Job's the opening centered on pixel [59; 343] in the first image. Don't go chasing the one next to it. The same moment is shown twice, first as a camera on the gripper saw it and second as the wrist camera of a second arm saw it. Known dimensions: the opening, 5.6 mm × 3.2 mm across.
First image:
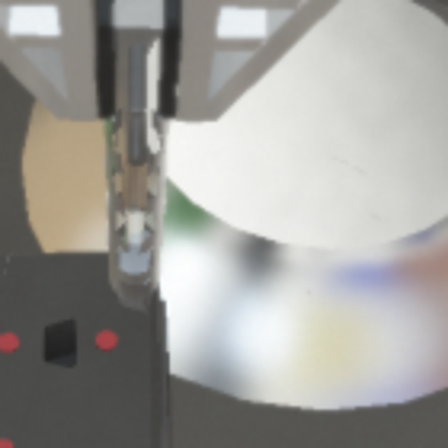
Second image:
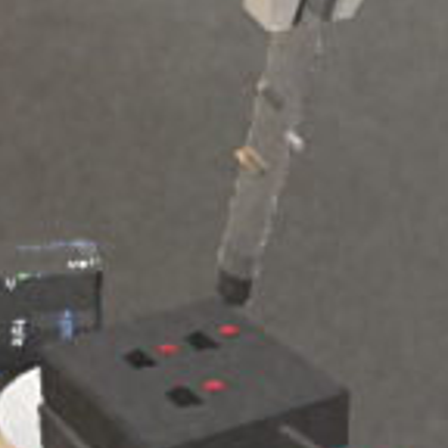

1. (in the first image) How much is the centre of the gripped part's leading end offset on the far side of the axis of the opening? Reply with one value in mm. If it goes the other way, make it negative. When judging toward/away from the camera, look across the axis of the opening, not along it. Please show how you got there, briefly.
The first image: tip at [134, 287], opening at [59, 343]
The second image: tip at [229, 296], opening at [200, 341]
Let g be the gap along the axis, d the offset away from the first image's camera, and s the offset to the right in the first image
s ≈ 7.5 mm
In the first image it looks 4.2 mm out along the axis: 0.56 g + 0.83 d - 0.03 s = 4.2
In the second image it looks 6.0 mm out along the axis: 0.88 g + 0.39 d + 0.28 s = 6.0
Solving: g = 3.0 mm, d = 3.3 mm
=> 3.3
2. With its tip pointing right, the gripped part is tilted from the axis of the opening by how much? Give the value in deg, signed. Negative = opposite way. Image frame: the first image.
-1
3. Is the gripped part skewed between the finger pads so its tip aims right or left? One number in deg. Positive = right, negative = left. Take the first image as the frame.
0
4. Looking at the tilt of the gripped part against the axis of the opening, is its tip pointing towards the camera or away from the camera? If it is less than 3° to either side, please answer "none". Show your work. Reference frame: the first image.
If it were straight, the gripped part would be seen about 36° from end-on
It's seen about 17° from end-on
Its tail end leans 36 - 17 = 19° towards the camera, so its tip points away from the camera
=> away
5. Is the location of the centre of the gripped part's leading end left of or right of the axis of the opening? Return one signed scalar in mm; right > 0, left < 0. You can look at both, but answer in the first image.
7.5
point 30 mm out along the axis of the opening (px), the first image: [29, 133]
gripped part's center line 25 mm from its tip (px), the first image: [135, 192]
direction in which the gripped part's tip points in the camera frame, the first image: [0.00, 0.25, 0.97]
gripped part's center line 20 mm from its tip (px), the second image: [259, 179]
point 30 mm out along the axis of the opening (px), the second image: [193, 129]
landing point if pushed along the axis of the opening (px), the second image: [229, 315]
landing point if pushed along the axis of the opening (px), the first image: [135, 305]
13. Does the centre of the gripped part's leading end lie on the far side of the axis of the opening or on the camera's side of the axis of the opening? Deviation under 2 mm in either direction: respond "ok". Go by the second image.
far side
